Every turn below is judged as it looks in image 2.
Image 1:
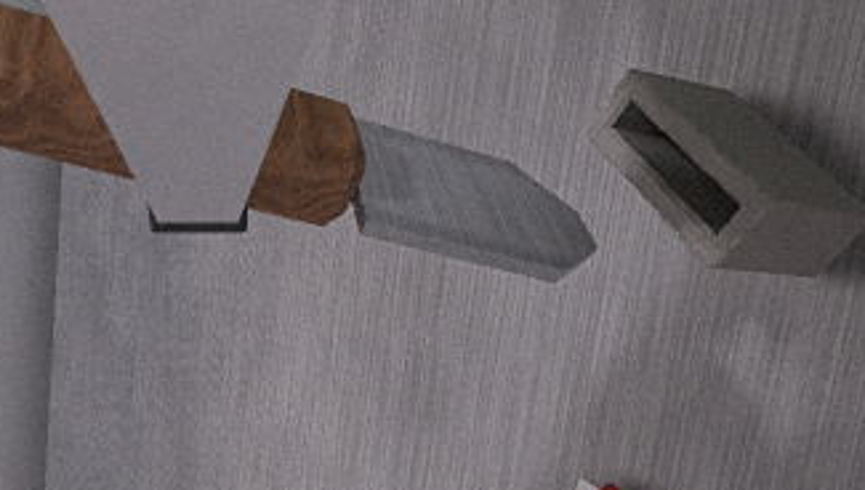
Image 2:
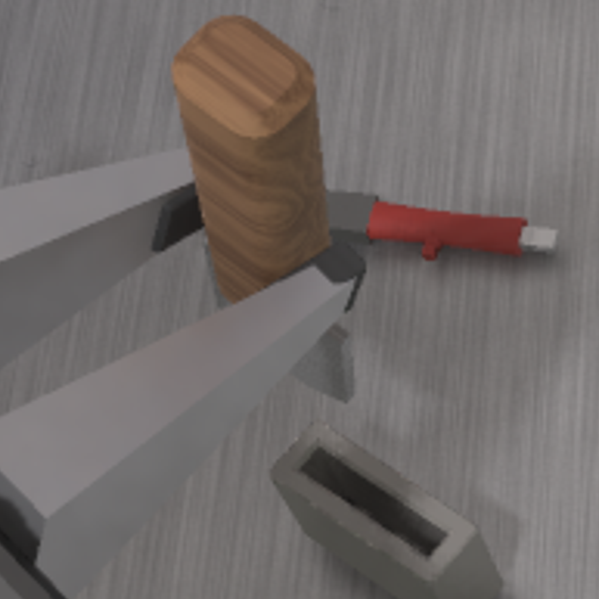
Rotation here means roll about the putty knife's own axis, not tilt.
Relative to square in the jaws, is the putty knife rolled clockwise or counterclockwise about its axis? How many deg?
Counterclockwise, 9°
